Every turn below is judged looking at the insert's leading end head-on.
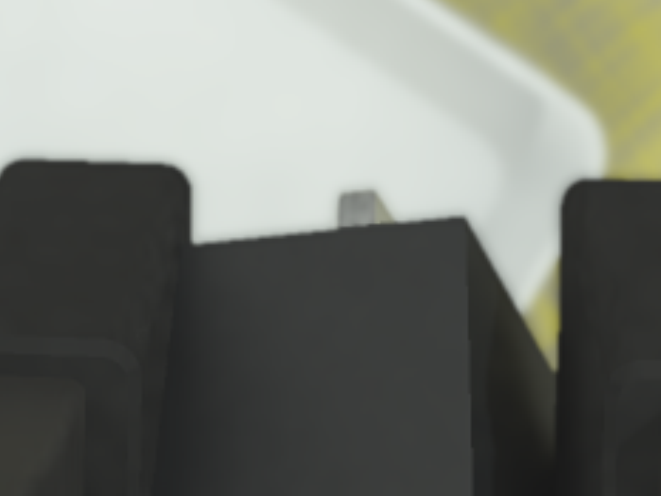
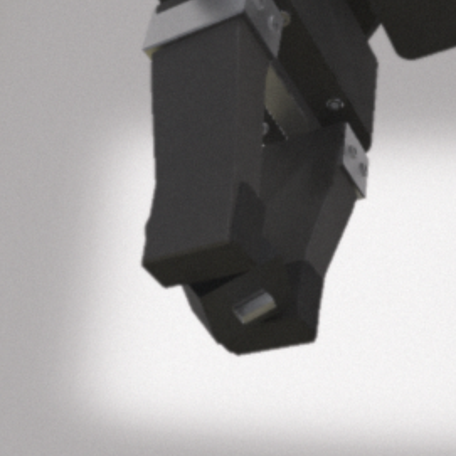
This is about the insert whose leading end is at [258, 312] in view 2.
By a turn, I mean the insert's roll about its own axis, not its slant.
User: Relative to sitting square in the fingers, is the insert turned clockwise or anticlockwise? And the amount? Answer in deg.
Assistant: Clockwise, 17°

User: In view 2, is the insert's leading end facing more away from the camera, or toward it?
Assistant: Toward

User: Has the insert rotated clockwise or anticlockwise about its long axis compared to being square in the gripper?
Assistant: Clockwise
